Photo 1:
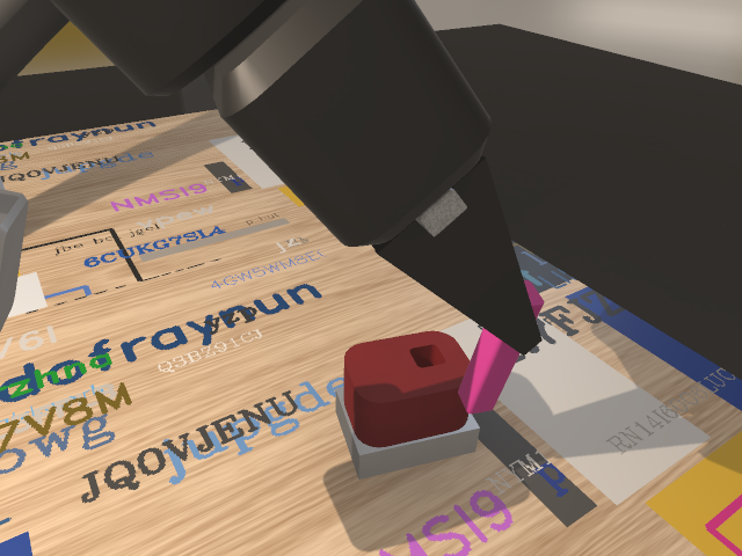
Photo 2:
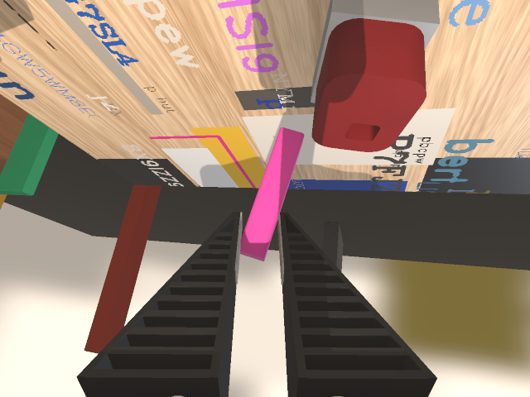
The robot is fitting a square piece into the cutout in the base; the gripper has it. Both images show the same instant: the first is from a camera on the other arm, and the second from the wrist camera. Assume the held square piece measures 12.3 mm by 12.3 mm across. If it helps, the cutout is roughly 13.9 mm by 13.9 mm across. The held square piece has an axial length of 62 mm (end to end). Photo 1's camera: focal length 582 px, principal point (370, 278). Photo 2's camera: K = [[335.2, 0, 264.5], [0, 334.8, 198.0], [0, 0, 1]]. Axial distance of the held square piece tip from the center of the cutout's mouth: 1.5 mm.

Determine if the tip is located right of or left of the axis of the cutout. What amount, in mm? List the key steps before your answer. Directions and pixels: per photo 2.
Tip at (291, 136), cutout at (362, 132)
Gap along the axis ≈ 1.5 mm
Pushed straight in, it lands at (291, 133)
Its miss has a component of 70.0 px left
Scale that way ≈ 2.09 px/mm
Offset = 70.0 / 2.09 = 33.5 mm
Final answer: 33.5 mm left
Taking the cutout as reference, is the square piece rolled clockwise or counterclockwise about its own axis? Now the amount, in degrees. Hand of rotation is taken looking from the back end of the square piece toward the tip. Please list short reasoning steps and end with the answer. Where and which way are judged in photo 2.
Across its tip, its midline runs from (279, 132) to (303, 139)
Matched to the cutout, that would run from (279, 132) to (303, 139)
So it's rolled about 0°
Final answer: 0 degrees
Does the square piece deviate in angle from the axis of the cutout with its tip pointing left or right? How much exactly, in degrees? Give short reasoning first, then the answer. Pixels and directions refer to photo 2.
Tip at (291, 136)
50 mm back along its center line: (259, 229)
If it were straight, that would be at (279, 232)
The difference has a component of 20.3 px left
At about 2.2 px/mm, that's 20.3 / 2.2 = 9.2 mm
Its back end leans asin(9.2 / 50) = 11° that way, so its tip points right
Final answer: 11 degrees right
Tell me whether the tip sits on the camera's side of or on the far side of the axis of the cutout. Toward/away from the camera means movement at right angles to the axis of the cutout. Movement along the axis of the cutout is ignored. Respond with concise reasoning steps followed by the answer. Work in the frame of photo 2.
Photo 2: tip at (291, 136), cutout at (362, 132)
Photo 1: tip at (475, 399), cutout at (427, 355)
Let g be the gap along the axis, d the offset away from photo 2's camera, and s the offset to the right in photo 2
s ≈ -33.5 mm
In photo 2 it looks 1.2 mm out along the axis: 0.84 g + 0.54 d + 0.06 s = 1.2
In photo 1 it looks 21.8 mm across the axis (right is positive): 0.83 d - 0.56 s = 21.8
Solving: g = 1.5 mm, d = 3.7 mm
Final answer: Far side
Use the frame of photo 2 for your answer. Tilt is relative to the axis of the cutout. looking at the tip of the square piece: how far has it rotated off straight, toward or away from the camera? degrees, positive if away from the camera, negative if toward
-2°
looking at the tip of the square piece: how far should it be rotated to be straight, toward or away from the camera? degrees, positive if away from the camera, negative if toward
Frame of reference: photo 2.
+2°
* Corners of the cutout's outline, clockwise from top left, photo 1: (408, 348), (435, 343), (447, 363), (418, 368)
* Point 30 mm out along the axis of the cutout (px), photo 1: (433, 303)
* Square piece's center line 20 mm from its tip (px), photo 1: (488, 370)
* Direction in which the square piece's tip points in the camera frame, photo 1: [-0.14, 0.73, 0.67]
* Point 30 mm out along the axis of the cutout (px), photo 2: (359, 190)
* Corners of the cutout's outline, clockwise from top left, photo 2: (351, 122), (381, 126), (372, 141), (343, 138)
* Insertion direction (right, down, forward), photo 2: [0.14, -0.93, 0.35]
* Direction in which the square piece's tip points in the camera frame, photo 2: [0.31, -0.91, 0.28]
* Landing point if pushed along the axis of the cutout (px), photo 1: (475, 402)
